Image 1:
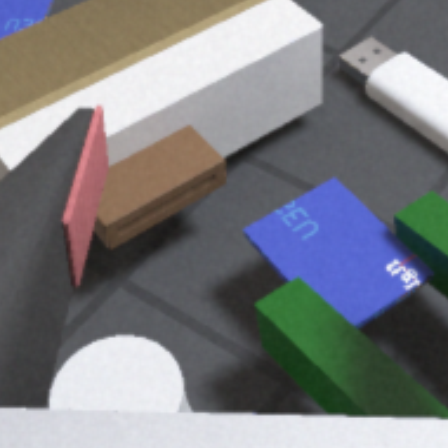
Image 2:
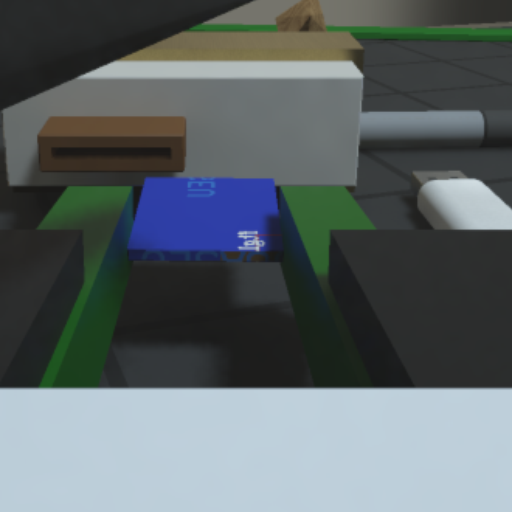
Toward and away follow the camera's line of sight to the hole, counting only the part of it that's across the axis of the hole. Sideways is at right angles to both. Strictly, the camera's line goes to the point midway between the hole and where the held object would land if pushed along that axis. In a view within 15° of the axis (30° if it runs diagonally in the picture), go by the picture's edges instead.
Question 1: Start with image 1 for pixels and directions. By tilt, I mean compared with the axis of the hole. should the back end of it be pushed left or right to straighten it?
right

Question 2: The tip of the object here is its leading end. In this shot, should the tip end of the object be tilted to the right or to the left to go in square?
It should be tilted to the left.

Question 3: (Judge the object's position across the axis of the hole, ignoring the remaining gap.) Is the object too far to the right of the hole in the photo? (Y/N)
Y
